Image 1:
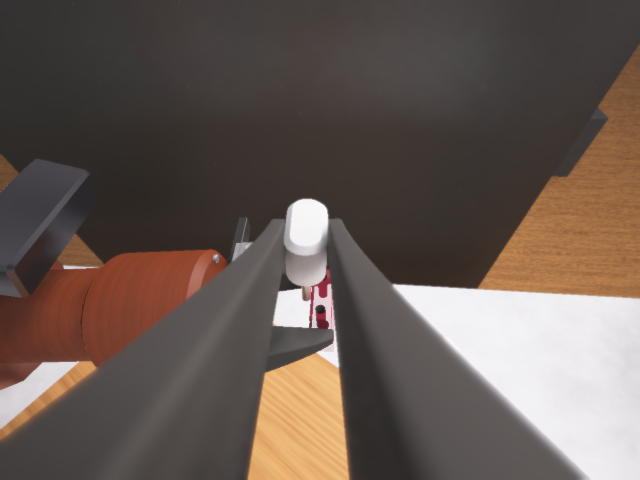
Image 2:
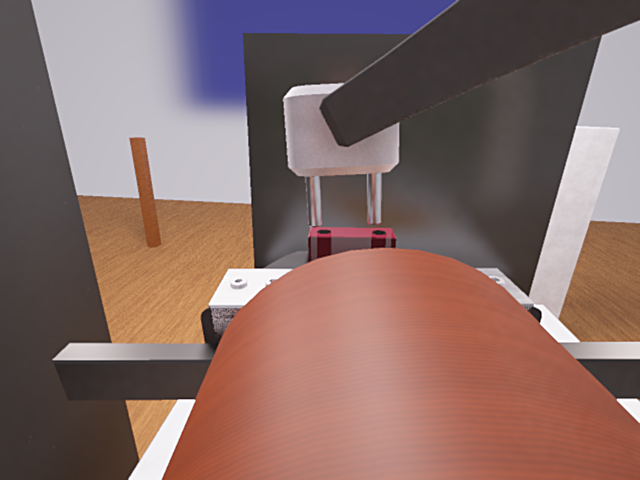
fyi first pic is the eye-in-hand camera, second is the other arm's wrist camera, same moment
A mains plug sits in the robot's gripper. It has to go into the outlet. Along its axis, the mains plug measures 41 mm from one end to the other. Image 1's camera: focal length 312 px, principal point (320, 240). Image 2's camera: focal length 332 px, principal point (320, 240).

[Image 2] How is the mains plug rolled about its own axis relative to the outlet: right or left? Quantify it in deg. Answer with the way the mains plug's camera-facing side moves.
Right, 3 degrees

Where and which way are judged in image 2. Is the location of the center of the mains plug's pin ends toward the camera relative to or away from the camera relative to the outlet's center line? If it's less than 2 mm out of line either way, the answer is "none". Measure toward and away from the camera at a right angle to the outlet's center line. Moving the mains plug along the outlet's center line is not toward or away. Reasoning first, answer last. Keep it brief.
Image 2: tip at (344, 224), outlet at (351, 232)
Image 1: tip at (306, 282), outlet at (321, 292)
Let g be the gap along the axis, d the offset away from image 2's camera, and s the offset to the right in image 2
s ≈ -2.3 mm
In image 2 it looks 2.3 mm out along the axis: 0.94 g + 0.33 d = 2.3
In image 1 it looks -6.9 mm across the axis (right is positive): 0.99 d - 0.12 s = -6.9
Solving: g = 5.0 mm, d = -7.2 mm
So: Toward

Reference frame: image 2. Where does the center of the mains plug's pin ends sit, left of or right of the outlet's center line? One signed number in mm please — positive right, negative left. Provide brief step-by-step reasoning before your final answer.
Tip at (344, 224), outlet at (351, 232)
Gap along the axis ≈ 5.0 mm
Pushed straight in, it lands at (344, 239)
Its miss has a component of 7.0 px left
Scale that way ≈ 2.98 px/mm
Offset = 7.0 / 2.98 = 2.3 mm
So: -2.3
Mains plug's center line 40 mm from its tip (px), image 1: (306, 222)
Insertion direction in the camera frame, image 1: [0.04, 0.67, 0.74]
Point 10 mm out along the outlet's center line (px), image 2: (352, 204)
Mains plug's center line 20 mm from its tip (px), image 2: (342, 161)
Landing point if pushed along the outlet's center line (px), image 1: (307, 287)

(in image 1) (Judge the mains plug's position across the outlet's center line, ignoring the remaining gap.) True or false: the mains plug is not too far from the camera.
False
